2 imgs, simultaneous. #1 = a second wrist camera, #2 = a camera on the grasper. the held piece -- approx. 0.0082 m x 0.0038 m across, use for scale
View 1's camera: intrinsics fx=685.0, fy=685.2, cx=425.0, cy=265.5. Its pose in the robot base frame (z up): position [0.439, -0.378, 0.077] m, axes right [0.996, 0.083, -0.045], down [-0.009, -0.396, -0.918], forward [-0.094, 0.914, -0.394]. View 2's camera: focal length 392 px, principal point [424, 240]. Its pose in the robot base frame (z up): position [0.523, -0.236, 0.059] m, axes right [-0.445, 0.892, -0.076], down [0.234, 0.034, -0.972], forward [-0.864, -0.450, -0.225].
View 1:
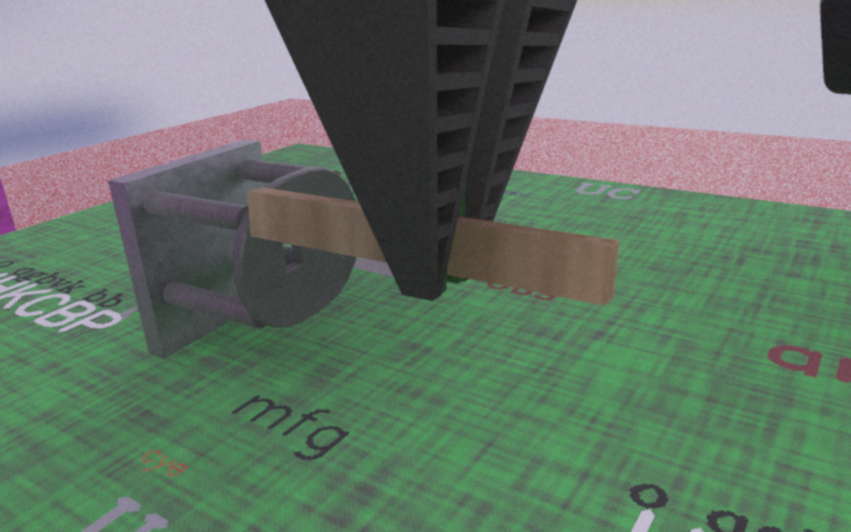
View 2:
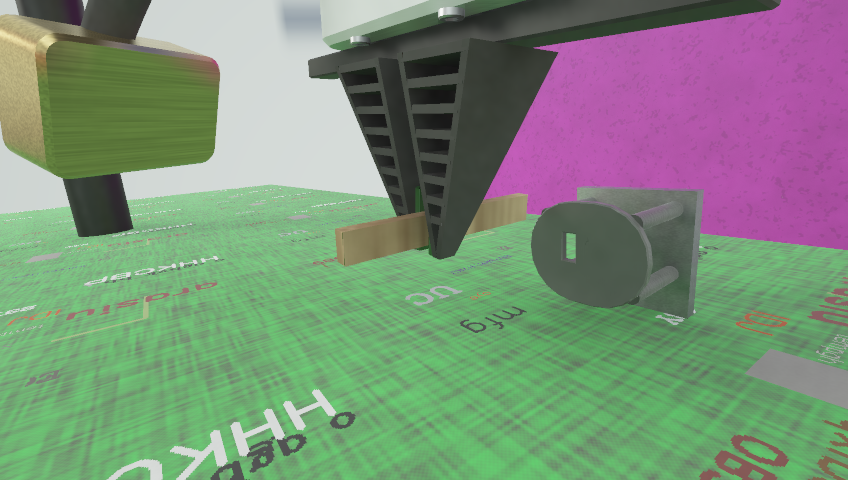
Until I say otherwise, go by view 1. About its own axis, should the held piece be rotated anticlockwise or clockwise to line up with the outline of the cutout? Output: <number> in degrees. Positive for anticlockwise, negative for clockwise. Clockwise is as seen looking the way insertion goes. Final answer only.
+6
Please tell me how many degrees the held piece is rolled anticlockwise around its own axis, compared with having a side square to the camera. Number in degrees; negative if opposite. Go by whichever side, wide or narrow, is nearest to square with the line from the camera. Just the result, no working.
+18
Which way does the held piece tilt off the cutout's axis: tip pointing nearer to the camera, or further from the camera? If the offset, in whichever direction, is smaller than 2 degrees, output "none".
none
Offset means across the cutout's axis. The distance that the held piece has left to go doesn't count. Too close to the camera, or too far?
Too close.
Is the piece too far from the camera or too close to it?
Too close to the camera, by 17.6 mm.
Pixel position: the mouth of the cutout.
[292, 247]
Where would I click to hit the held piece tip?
[256, 211]
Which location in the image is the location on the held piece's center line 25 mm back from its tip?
[370, 231]
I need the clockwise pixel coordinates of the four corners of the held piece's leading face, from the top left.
[246, 191], [262, 187], [264, 231], [250, 236]
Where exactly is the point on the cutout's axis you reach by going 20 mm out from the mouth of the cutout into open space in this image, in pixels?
[372, 263]
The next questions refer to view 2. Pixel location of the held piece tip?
[522, 206]
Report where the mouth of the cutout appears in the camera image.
[568, 247]
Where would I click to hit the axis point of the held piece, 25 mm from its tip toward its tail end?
[466, 219]
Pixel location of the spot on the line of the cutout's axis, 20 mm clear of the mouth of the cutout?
[527, 261]
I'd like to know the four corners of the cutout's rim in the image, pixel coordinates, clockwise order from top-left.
[562, 232], [575, 234], [574, 261], [562, 259]
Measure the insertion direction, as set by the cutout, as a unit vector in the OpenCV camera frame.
[0.79, -0.20, 0.58]
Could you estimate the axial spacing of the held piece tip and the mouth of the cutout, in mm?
5.1 mm
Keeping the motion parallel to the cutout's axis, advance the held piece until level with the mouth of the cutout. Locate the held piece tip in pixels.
[532, 204]
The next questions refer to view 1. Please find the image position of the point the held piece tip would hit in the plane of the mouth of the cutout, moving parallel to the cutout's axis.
[235, 208]
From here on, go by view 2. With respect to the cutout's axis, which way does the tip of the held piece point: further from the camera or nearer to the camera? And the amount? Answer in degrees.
0 degrees
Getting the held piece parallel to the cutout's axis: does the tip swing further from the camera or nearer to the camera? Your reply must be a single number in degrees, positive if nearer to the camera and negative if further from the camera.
0
